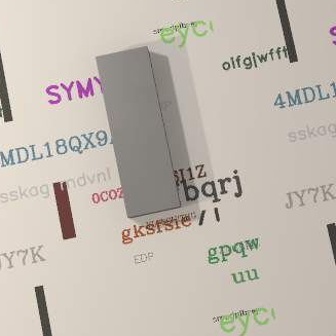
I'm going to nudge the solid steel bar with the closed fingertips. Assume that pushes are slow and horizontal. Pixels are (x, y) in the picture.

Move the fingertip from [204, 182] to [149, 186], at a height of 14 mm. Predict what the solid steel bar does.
It slides, and turns clockwise by about 20° (seen from above).

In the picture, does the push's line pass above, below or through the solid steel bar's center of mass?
Below it

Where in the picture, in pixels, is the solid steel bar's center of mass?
[138, 132]

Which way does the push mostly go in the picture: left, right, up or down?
left
